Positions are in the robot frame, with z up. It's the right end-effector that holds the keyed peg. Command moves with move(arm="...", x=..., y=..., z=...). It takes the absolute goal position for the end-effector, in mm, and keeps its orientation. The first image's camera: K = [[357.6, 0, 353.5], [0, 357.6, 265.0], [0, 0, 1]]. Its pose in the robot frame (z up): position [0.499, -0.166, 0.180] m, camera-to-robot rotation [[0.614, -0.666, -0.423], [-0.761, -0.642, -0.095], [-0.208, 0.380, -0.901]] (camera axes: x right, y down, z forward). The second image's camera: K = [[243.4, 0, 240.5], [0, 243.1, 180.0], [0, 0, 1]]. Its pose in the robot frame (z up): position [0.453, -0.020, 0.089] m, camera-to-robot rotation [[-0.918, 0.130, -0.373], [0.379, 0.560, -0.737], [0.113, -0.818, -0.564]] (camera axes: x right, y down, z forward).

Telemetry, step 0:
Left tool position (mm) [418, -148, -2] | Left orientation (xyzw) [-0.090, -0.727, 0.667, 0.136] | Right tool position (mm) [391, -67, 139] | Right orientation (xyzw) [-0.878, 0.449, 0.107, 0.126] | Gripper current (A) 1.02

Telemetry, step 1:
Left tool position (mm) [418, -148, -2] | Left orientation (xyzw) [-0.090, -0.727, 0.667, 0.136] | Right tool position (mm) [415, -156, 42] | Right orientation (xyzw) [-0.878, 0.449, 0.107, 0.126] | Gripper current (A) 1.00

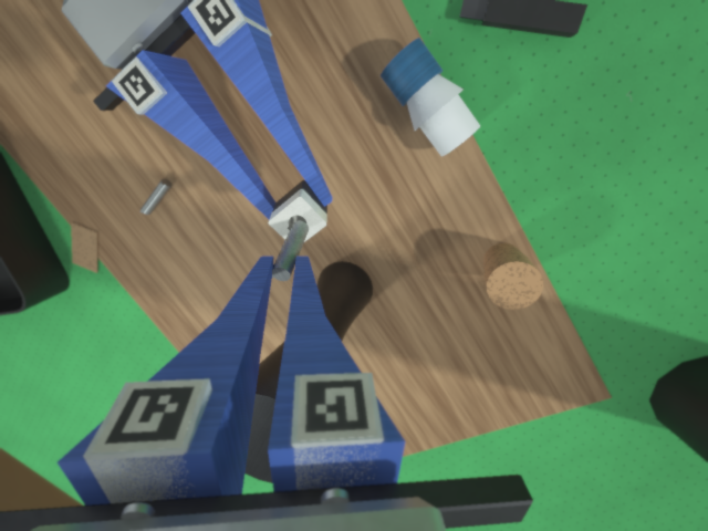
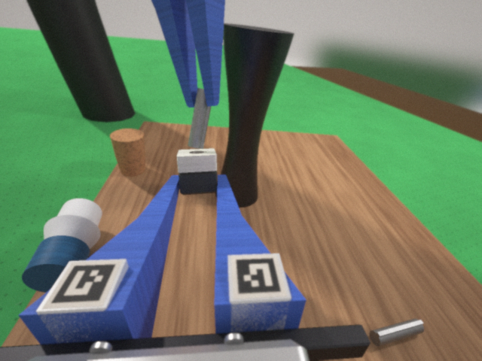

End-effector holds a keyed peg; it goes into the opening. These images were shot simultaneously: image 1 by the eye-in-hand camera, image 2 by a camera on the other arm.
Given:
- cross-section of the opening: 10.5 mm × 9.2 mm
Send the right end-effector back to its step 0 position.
move(arm="right", x=391, y=-67, z=139)

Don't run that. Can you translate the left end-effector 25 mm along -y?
move(arm="left", x=418, y=-173, z=-2)

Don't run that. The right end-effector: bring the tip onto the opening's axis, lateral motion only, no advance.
move(arm="right", x=414, y=-154, z=43)
